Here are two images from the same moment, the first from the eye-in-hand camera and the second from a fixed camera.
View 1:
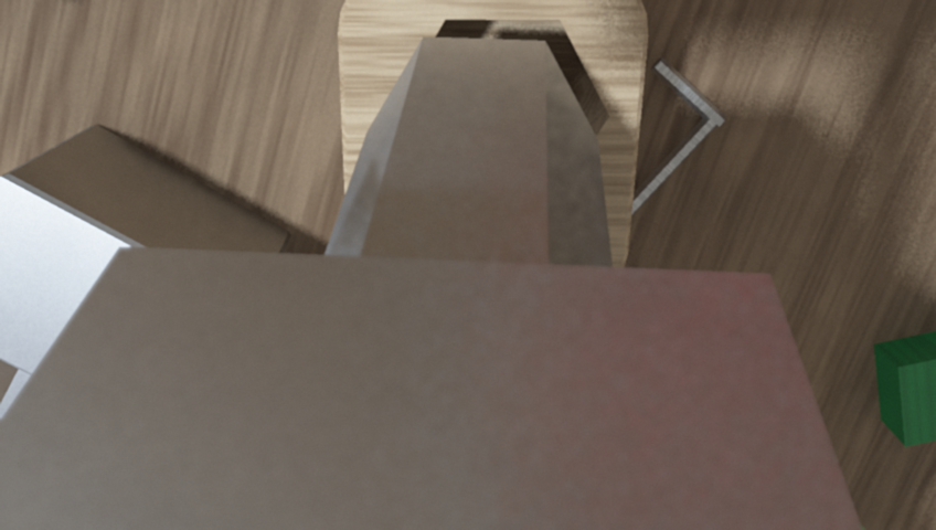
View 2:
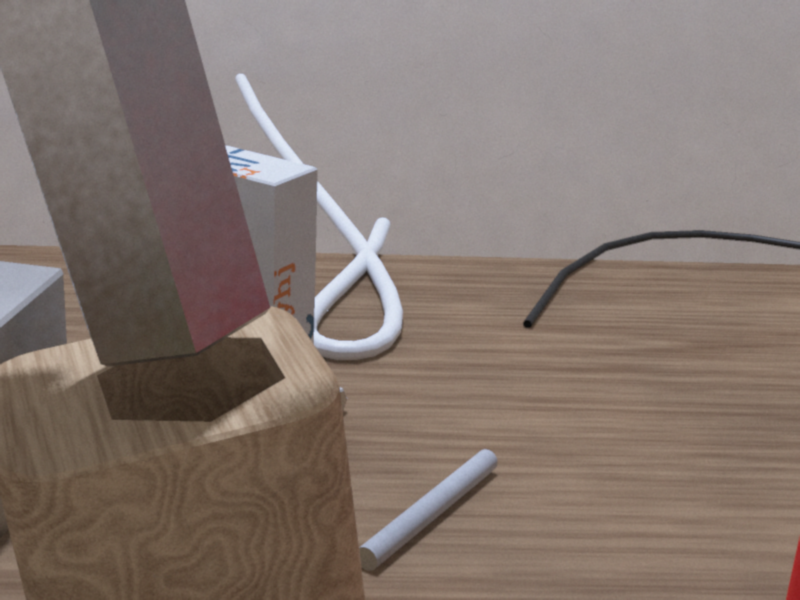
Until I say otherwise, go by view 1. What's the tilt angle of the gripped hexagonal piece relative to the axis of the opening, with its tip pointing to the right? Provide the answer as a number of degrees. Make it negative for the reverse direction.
6

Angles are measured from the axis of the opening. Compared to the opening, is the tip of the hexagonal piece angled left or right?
Right.

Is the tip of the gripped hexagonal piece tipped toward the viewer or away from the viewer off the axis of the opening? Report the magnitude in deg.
5° toward

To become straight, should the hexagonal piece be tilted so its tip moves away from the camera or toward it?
It should be tilted so its tip moves away from the camera.

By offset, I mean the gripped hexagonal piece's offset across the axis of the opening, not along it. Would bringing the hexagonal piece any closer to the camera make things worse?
Yes
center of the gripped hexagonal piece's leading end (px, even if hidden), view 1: (482, 132)
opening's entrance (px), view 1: (500, 115)
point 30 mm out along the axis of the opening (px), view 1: (511, 175)
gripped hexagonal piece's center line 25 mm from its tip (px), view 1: (474, 202)
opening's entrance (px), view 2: (190, 376)
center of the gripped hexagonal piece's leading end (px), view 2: (179, 325)
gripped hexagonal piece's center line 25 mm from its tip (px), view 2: (143, 208)
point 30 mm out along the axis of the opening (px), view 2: (166, 238)
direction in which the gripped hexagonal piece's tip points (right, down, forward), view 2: [0.21, 0.90, 0.37]
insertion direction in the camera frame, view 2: [0.09, 0.90, 0.42]
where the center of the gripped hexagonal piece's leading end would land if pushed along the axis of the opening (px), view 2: (186, 368)
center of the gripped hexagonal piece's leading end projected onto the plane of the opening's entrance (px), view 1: (480, 115)
